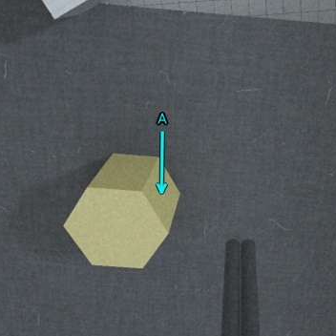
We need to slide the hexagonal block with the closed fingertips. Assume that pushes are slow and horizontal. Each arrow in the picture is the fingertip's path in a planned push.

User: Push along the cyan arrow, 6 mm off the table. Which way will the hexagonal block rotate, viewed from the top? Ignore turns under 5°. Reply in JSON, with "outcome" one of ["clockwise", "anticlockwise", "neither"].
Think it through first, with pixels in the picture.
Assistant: The push goes from (162, 132) to (161, 192).
In the picture, it goes mostly down.
The center of mass is at (127, 208). Projected to the push's height, it's at (133, 195).
The push's line passes right of the center of mass.
Pushing down, right of the center of mass, turns it clockwise.
Answer: {"outcome": "clockwise"}
